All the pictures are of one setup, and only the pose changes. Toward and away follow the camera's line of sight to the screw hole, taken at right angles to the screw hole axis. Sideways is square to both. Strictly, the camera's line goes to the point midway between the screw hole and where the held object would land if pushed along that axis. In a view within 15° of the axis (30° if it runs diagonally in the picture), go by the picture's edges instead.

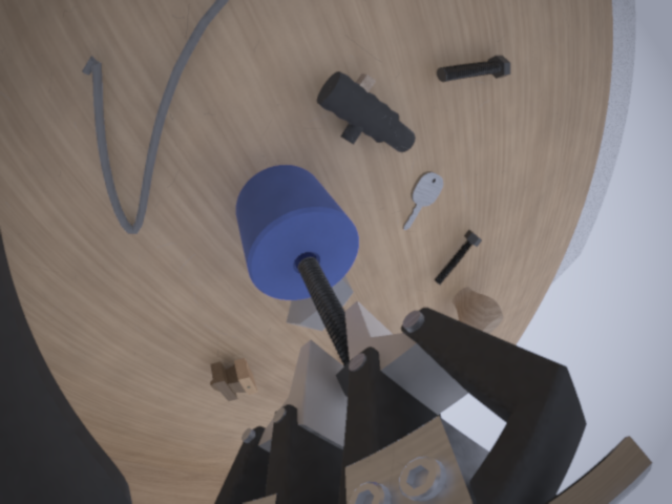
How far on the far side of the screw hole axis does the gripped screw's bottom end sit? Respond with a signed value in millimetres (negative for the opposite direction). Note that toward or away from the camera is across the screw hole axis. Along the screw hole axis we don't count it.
0.0

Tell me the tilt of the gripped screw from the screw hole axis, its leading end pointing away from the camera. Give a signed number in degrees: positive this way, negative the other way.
0

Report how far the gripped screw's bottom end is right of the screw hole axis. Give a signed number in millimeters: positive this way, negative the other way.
0.0
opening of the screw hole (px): (306, 263)

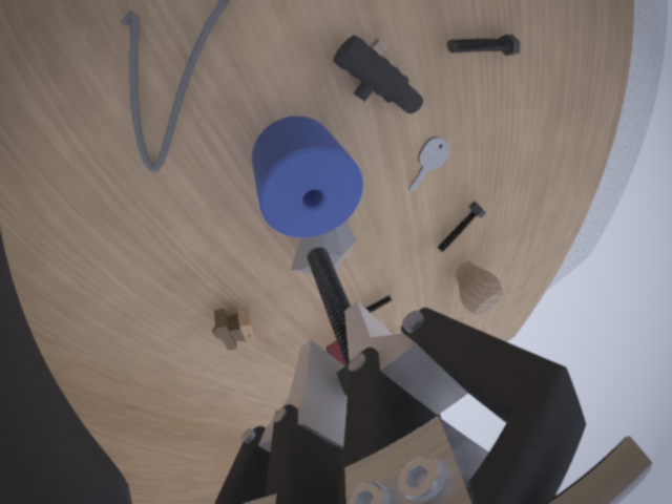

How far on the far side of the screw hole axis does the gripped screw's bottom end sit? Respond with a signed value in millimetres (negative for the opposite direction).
7.8

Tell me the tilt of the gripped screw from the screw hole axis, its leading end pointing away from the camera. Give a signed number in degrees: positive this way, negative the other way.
0

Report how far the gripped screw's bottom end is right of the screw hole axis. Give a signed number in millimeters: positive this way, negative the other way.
-8.4
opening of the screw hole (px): (313, 200)

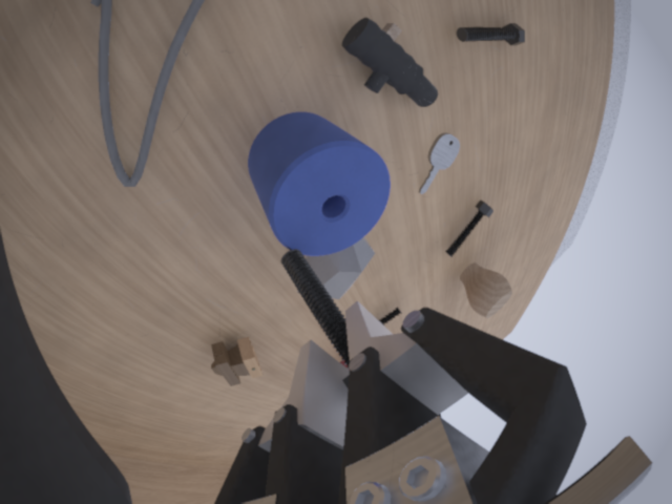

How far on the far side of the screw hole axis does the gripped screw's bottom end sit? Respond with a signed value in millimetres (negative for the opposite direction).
8.9

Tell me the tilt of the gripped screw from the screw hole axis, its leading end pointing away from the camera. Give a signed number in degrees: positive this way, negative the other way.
-12

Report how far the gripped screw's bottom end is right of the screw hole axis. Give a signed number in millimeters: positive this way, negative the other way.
-26.1
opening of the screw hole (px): (335, 208)

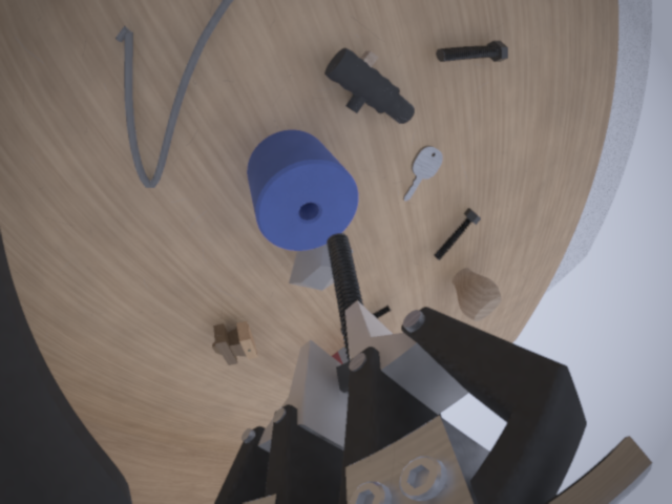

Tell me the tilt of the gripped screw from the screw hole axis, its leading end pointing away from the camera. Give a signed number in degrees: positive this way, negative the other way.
-5

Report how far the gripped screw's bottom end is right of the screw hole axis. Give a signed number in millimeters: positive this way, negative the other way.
5.5
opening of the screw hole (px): (309, 212)

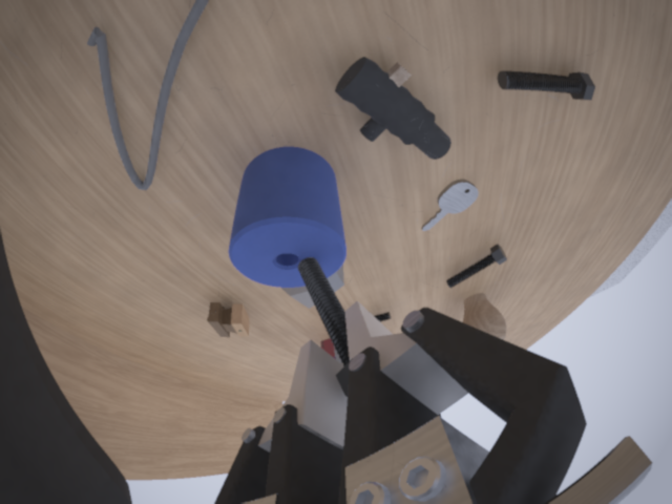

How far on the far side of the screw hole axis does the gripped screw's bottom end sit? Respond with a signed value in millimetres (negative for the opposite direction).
0.1

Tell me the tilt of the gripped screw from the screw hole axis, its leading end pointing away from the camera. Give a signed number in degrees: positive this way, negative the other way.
15

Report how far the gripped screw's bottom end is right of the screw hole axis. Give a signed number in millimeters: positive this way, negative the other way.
9.3
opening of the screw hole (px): (287, 261)
